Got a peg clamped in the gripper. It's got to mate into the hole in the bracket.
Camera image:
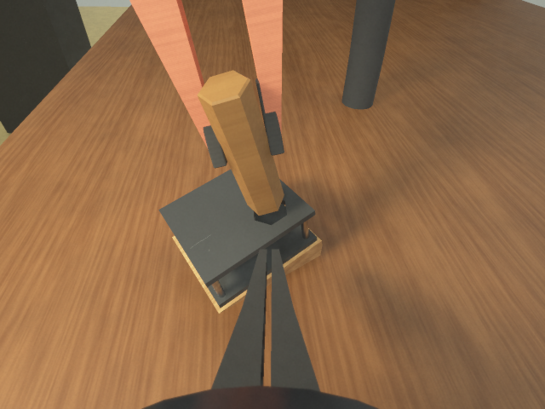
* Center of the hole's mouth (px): [269, 210]
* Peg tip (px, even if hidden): [266, 200]
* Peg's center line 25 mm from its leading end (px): [256, 176]
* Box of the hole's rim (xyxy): [253, 196, 286, 224]
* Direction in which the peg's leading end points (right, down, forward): [0.20, 0.57, 0.79]
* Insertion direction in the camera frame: [0.14, 0.65, 0.75]
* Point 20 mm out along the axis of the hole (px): [265, 189]
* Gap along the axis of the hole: 7 mm
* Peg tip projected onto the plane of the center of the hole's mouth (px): [267, 208]
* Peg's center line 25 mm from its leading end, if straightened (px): [259, 173]
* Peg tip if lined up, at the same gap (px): [268, 202]

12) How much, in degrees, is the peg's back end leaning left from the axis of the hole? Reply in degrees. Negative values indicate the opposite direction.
4

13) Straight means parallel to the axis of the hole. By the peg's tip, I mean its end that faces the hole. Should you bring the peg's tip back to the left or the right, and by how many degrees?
The left, 4°

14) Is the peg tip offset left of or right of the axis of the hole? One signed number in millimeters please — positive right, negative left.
-1

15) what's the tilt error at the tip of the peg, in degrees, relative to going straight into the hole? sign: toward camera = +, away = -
-4°

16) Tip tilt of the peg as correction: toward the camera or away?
As correction, the tip should be tilted 4° toward the camera.

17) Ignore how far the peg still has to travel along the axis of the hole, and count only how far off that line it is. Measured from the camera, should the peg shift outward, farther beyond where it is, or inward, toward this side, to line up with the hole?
Inward

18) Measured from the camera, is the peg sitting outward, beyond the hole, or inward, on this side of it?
Outward
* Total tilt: 6°
